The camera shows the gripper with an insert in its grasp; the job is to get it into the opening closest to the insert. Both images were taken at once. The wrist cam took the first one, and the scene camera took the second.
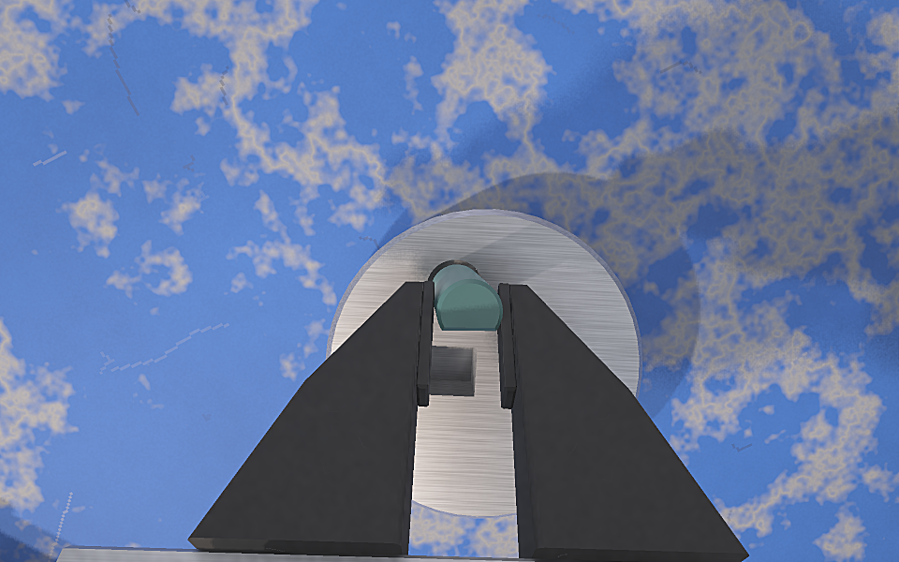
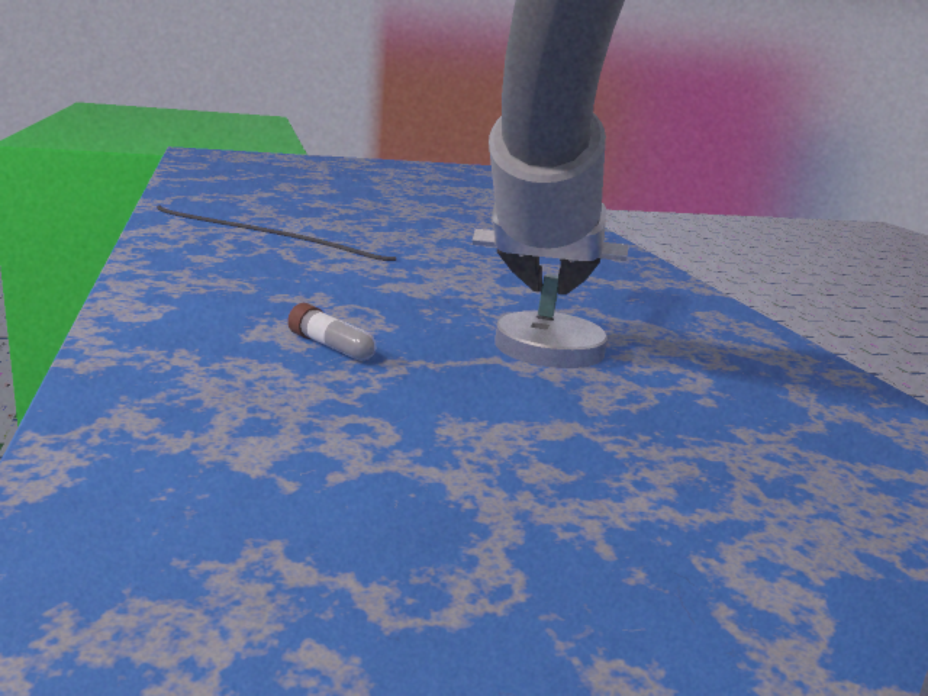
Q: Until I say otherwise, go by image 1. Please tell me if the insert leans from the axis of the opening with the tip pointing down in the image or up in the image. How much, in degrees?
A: 0°

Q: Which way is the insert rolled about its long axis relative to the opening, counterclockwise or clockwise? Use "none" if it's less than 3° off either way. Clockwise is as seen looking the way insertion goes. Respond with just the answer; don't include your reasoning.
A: none

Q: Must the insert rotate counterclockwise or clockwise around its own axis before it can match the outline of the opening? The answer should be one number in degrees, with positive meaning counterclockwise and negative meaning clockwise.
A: -2

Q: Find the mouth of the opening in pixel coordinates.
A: (455, 288)

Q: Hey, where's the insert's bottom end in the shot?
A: (456, 289)

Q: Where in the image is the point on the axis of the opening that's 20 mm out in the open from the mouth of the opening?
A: (459, 301)

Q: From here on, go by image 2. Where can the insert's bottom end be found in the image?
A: (545, 315)

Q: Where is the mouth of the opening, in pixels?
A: (544, 318)

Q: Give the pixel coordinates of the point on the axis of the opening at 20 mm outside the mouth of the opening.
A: (548, 292)

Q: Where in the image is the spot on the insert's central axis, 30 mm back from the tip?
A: (552, 276)

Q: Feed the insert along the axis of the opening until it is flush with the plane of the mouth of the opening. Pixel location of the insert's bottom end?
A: (545, 318)

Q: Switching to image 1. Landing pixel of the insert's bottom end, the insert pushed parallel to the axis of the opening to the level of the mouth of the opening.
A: (456, 288)

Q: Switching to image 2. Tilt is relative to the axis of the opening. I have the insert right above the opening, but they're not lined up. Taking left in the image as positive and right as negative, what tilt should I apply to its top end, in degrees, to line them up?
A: 2°
